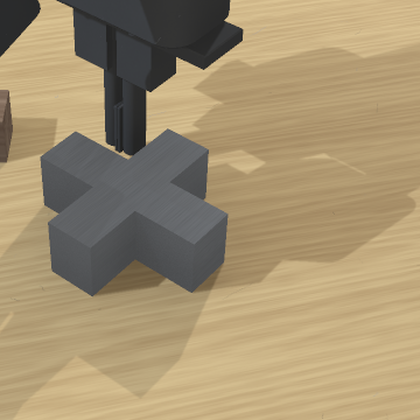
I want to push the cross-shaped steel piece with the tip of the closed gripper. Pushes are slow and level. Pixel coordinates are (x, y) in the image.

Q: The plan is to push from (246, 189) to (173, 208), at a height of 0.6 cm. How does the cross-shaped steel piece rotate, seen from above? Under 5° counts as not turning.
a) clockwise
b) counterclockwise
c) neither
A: b
